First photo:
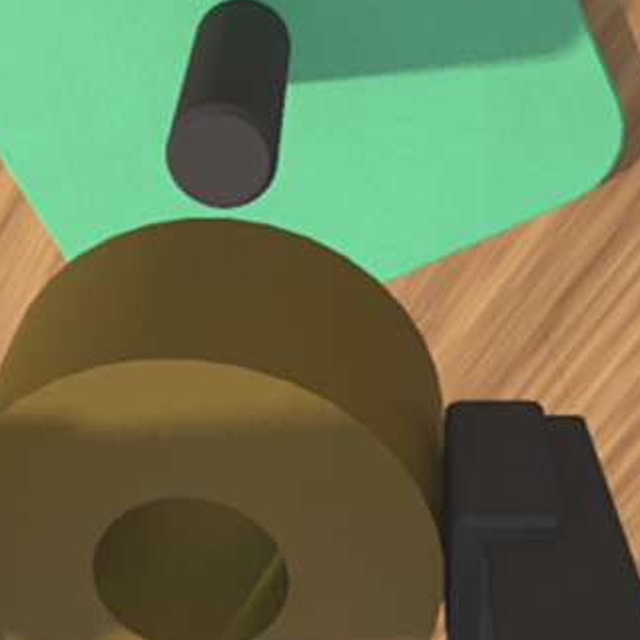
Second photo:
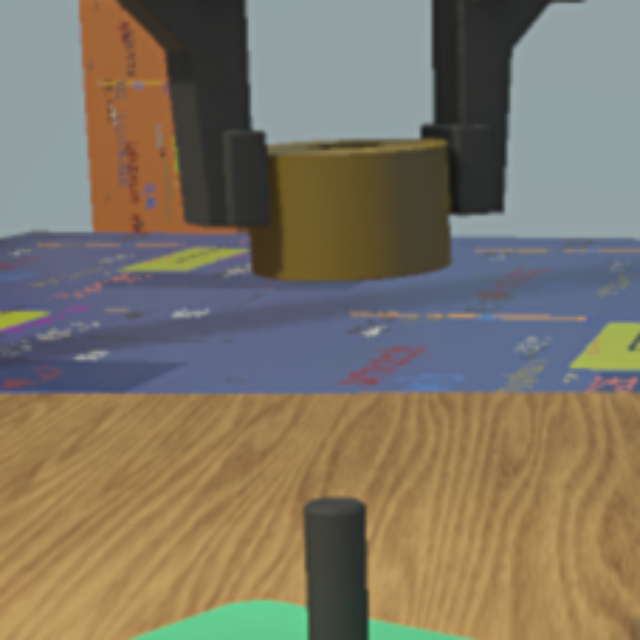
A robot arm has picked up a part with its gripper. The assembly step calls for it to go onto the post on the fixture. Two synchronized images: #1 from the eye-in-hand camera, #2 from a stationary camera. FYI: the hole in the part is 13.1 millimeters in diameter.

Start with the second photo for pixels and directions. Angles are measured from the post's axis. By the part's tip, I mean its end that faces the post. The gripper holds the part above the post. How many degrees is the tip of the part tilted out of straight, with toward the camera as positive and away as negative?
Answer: -2°
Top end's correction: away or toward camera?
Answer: away
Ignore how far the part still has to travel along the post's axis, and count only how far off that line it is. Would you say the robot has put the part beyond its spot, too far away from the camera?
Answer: No
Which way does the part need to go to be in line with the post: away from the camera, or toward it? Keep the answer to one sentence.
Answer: It needs to go away from the camera.
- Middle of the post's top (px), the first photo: (221, 160)
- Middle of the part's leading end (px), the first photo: (224, 414)
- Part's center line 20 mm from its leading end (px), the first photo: (190, 576)
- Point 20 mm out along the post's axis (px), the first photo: (204, 252)
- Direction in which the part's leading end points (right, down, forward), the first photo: [0.04, -0.55, 0.83]
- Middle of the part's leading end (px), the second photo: (352, 267)
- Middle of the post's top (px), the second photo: (334, 502)
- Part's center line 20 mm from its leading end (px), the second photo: (345, 146)
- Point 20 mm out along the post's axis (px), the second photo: (330, 389)
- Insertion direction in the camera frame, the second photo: [0.00, 0.97, 0.24]
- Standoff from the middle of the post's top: 40.9 mm
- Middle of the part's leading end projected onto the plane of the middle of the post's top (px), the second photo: (359, 504)
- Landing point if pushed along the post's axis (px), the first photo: (254, 193)
